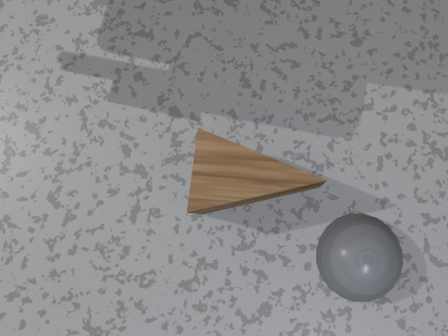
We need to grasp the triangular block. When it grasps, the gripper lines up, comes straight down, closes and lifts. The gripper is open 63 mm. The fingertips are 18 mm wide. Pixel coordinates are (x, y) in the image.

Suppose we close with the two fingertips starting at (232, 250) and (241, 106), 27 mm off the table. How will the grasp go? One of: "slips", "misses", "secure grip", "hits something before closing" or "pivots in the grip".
secure grip
